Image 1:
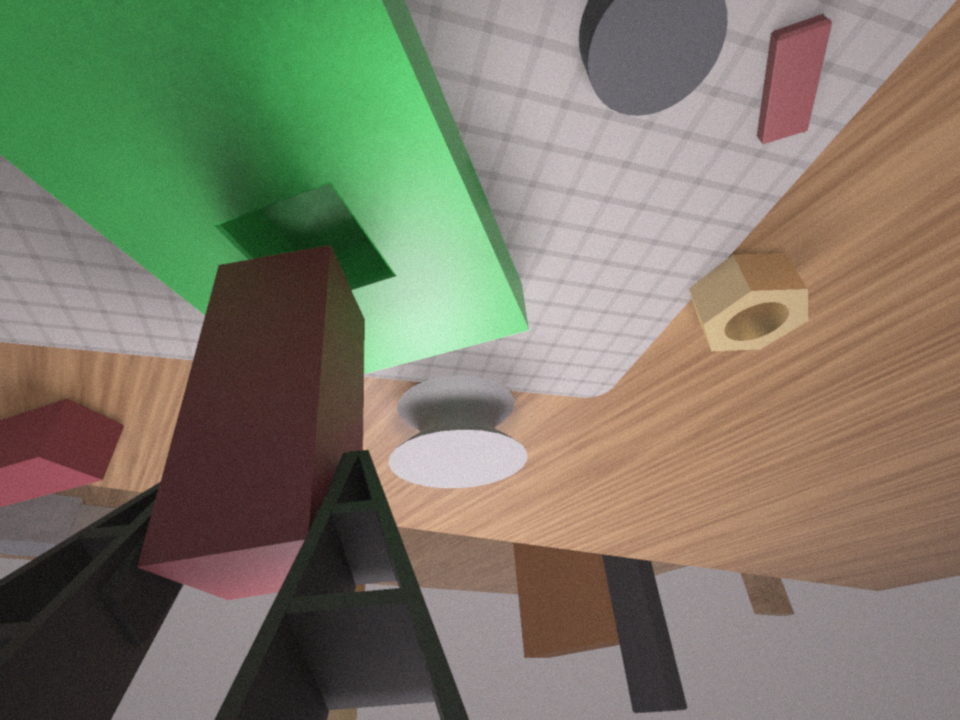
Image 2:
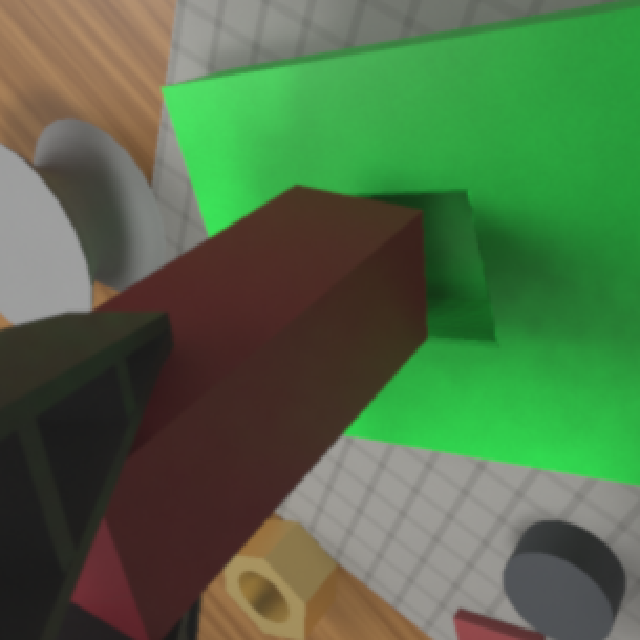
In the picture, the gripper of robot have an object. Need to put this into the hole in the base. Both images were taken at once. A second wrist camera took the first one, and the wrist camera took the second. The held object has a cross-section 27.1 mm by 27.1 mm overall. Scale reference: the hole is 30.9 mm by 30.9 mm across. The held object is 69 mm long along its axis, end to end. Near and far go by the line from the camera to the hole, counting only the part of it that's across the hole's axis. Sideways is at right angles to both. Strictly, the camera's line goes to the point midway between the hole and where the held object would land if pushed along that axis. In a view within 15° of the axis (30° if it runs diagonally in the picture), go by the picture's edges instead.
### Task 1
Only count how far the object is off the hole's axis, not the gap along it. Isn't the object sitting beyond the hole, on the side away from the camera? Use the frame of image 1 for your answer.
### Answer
Yes
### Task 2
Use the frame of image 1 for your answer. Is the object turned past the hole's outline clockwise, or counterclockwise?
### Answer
clockwise
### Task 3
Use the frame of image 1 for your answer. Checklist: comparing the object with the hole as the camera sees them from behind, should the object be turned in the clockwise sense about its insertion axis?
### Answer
No
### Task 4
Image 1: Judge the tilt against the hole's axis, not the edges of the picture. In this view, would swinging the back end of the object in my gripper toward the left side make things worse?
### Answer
No
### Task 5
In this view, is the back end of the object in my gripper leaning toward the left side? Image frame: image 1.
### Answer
No
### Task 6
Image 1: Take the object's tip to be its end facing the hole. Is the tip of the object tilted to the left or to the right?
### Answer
The tip is tilted to the left.
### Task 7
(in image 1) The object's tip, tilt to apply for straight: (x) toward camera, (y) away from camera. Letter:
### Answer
x
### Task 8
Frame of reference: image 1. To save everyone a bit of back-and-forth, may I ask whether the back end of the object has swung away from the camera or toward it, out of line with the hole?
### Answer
Toward
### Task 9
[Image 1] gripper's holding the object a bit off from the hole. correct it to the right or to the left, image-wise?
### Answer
to the right
